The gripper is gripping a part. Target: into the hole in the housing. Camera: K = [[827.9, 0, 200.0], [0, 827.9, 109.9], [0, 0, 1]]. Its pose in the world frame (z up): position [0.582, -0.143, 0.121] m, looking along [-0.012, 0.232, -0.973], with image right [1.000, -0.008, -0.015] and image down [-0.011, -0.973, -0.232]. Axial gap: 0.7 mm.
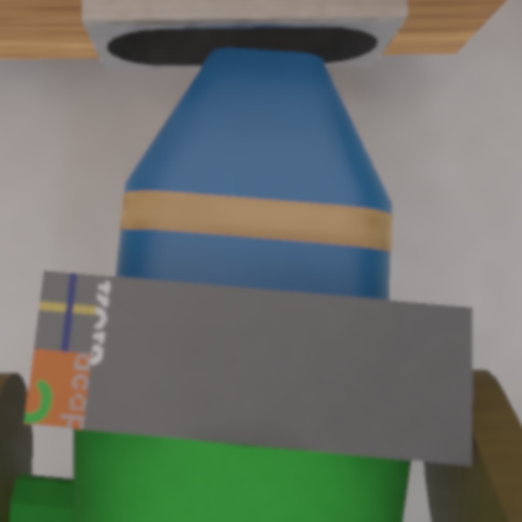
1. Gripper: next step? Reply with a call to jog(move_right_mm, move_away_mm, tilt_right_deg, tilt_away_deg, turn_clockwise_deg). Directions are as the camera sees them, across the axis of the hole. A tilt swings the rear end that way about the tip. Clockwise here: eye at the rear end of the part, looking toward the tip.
jog(-2.5, -1.5, 5, 0, 1)
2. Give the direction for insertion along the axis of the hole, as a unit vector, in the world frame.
[0.00, 1.00, 0.00]
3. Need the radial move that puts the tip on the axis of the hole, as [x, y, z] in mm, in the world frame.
[-2.6, 0.0, 1.4]
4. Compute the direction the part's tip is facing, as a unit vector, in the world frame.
[0.09, 1.00, 0.00]
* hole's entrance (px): (241, 47)
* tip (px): (266, 58)
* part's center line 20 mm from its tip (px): (252, 258)
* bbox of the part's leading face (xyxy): [210, 48, 322, 67]
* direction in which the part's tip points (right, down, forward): [0.08, -0.97, 0.23]
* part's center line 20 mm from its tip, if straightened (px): (272, 259)
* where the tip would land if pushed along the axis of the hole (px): (266, 51)
